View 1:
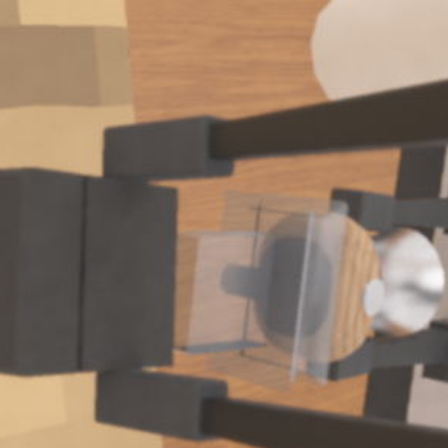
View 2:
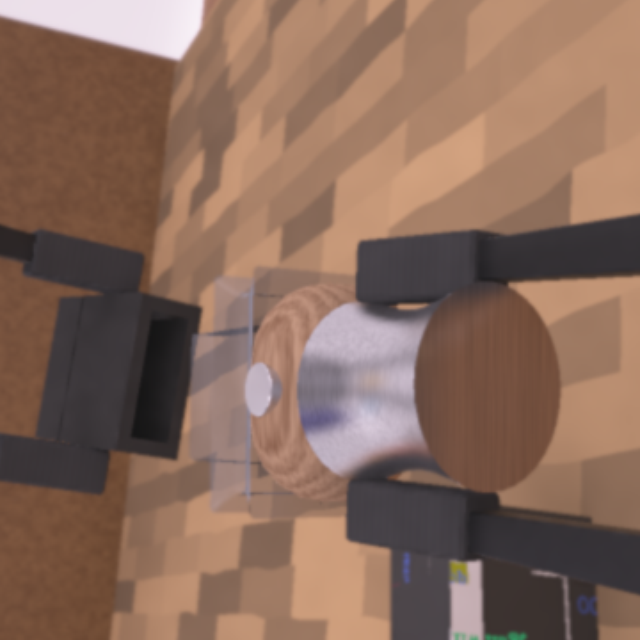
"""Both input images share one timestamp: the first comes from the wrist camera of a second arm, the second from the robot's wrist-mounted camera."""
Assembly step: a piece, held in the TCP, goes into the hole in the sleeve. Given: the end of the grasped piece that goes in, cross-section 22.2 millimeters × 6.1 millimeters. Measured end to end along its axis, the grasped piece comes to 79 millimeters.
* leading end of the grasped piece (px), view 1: (180, 292)
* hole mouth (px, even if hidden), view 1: (144, 275)
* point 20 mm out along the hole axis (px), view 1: (207, 277)
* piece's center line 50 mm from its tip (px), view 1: (329, 284)
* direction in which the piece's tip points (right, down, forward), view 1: [-0.74, -0.01, -0.67]
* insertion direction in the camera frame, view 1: [-0.68, -0.05, -0.73]
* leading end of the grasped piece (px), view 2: (205, 397)
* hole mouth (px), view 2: (160, 377)
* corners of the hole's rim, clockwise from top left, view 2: (152, 310), (188, 318), (167, 443), (130, 437)
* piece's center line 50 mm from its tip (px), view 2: (359, 391)
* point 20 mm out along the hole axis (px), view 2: (215, 380)
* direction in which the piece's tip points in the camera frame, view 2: [-0.50, 0.05, 0.87]
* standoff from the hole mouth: 14 mm
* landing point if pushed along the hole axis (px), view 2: (166, 394)
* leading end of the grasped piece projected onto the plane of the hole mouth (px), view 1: (134, 292)
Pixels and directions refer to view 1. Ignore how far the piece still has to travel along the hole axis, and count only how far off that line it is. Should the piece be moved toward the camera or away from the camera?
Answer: toward the camera
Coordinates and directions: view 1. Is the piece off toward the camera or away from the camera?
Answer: away from the camera
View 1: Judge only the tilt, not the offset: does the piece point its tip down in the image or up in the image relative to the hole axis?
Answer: down
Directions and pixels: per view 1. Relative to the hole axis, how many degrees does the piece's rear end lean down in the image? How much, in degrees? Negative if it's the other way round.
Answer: -3
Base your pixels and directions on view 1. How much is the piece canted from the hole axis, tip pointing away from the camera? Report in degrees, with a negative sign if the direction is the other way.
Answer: +5
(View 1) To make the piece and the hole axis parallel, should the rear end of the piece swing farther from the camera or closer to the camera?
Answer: farther
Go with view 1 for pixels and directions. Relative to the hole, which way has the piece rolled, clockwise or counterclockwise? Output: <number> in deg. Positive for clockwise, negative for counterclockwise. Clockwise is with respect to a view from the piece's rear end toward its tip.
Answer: -8
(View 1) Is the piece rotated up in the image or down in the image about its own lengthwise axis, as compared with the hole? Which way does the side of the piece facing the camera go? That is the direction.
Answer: down
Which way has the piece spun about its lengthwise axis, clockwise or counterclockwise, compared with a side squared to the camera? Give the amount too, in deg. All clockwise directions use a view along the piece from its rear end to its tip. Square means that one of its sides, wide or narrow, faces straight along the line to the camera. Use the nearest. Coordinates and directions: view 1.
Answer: counterclockwise, 12 degrees
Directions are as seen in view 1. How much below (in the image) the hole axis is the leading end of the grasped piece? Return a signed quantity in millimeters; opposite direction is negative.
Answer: +3
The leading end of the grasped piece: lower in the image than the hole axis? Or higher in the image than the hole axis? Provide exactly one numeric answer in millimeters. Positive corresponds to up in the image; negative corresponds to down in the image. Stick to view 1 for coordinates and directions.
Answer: -3
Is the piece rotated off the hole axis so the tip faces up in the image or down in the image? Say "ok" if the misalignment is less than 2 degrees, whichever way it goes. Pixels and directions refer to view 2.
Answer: down
